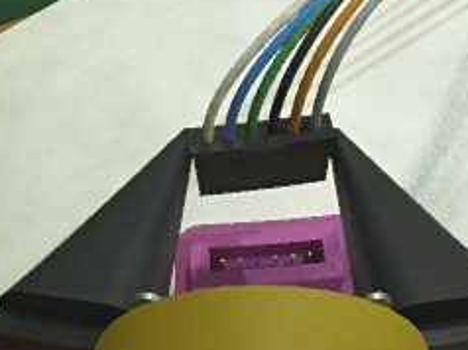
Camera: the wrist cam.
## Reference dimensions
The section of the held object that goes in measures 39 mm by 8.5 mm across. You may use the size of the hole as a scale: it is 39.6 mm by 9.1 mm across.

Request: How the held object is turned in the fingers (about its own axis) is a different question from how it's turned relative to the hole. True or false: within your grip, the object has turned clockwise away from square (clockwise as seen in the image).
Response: False

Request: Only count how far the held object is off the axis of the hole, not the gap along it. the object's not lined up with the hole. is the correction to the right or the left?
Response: to the right

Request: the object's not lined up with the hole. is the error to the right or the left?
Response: to the left

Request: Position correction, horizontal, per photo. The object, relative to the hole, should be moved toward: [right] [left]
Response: Right

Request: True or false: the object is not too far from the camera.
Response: False

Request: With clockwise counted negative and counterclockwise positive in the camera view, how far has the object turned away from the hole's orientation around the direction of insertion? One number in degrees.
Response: +4°
